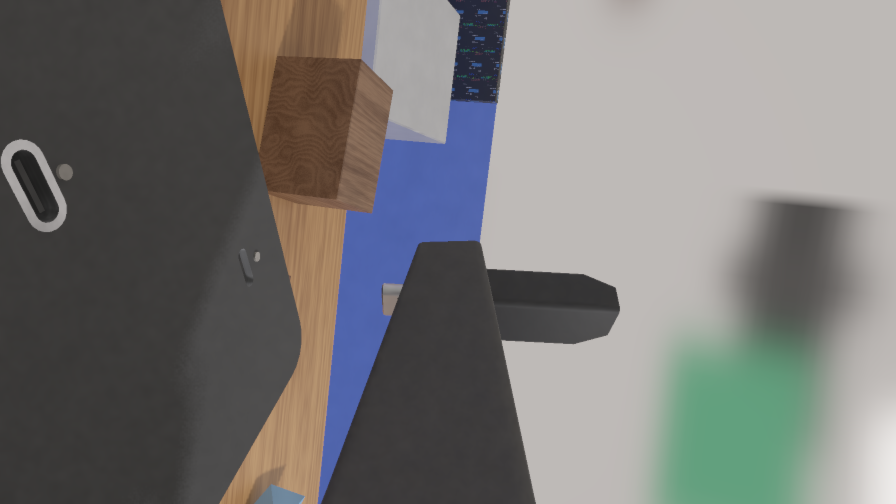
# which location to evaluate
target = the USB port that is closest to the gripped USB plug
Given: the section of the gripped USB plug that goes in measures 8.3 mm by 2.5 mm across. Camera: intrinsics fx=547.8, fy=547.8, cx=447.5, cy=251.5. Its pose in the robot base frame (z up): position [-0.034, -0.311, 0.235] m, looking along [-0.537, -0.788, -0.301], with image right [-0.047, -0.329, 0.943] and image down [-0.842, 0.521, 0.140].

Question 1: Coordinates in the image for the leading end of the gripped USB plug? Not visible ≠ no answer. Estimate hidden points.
(382, 299)

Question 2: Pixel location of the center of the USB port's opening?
(246, 268)

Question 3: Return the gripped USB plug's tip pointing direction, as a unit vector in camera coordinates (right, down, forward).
[-1.00, -0.06, -0.02]

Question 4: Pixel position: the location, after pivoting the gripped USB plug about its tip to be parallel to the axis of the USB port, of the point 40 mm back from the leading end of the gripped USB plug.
(609, 316)

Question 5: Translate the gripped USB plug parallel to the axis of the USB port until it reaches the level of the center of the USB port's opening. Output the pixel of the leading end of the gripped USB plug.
(230, 288)

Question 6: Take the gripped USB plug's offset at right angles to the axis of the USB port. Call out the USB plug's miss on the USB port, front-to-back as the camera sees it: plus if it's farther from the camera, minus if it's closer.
-4.9 mm

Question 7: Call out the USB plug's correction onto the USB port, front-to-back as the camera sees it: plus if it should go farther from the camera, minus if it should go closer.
+4.9 mm

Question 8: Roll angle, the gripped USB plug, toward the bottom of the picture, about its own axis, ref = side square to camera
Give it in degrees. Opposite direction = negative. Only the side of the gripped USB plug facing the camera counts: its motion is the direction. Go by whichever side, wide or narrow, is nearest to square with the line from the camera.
-35

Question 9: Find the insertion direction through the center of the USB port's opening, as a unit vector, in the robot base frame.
[0.00, 0.16, -0.99]

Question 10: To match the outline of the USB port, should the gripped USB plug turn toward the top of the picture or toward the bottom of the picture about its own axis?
up

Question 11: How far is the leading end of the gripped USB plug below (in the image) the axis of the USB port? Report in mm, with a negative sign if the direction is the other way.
4.2

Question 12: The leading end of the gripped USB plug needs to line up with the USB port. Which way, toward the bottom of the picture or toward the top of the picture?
up

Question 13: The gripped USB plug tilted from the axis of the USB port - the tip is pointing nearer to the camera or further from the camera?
nearer

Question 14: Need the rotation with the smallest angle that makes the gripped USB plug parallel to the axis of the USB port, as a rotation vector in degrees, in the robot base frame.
[-10, 6, 1]

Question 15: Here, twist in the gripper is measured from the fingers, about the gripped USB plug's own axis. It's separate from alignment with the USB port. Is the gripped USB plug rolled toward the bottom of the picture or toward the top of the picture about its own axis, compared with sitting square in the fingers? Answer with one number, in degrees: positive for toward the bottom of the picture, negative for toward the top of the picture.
0

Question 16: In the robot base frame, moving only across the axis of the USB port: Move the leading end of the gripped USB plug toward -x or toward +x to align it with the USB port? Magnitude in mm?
+x, 0.3 mm

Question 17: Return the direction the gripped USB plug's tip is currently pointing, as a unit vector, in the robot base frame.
[0.11, 0.32, -0.94]

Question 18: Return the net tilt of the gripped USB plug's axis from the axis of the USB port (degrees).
11°
